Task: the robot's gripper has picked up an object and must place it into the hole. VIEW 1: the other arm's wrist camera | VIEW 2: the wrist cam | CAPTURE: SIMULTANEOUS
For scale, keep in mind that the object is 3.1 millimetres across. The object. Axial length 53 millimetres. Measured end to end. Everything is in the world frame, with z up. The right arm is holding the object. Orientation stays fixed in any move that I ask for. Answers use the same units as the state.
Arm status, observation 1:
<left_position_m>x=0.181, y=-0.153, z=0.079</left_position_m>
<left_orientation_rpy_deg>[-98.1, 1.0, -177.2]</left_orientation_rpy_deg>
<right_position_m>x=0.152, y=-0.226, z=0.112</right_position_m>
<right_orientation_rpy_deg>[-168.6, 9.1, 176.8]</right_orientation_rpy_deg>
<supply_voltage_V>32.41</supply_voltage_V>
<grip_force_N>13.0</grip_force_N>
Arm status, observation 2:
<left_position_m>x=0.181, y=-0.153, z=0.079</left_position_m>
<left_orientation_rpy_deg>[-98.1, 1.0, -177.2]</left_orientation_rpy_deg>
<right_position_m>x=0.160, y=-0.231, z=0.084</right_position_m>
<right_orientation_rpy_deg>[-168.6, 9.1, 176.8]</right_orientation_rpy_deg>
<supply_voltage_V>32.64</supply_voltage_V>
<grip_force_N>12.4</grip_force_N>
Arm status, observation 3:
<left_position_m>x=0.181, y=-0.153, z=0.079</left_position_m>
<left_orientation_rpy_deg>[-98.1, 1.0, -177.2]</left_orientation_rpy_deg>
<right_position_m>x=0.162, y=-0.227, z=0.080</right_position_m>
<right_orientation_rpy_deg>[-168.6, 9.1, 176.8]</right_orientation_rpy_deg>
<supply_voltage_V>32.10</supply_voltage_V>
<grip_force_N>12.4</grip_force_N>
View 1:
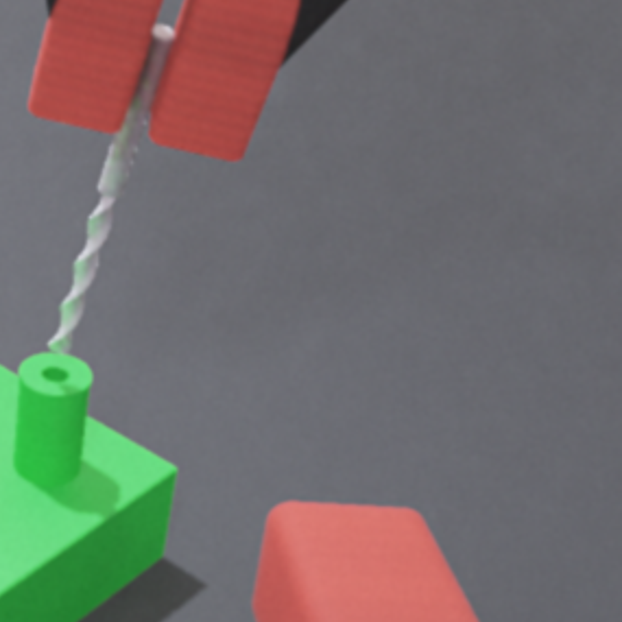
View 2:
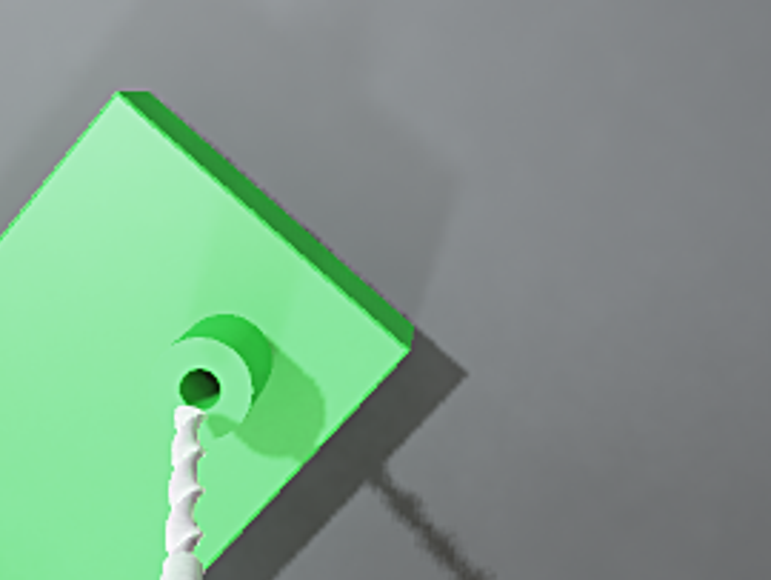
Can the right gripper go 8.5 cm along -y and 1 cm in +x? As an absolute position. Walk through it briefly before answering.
Now at x=0.162, y=-0.227, z=0.080
Move by x=0.010, y=-0.085, z=0.000
x: 0.162 + 0.010 = 0.172
y: -0.227 - 0.085 = -0.312
z: 0.080 + 0.000 = 0.080
Final answer: x=0.172, y=-0.312, z=0.080

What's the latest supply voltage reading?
32.10 V
